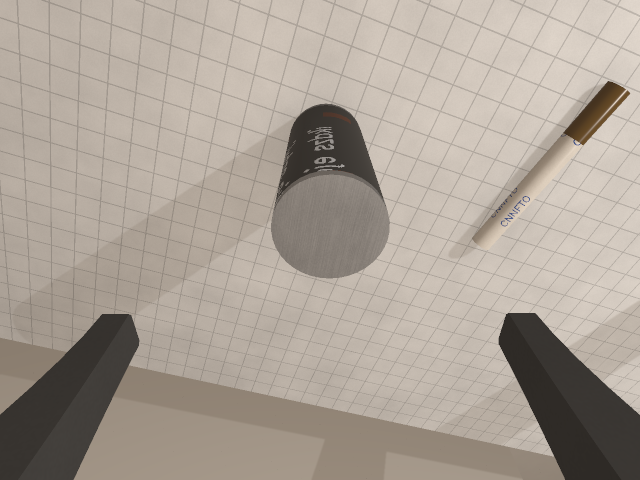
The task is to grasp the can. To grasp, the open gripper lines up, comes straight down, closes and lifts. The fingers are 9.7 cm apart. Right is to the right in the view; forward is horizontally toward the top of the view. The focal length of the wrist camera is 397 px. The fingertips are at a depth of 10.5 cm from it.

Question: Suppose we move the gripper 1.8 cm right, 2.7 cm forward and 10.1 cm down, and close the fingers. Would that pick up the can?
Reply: No.
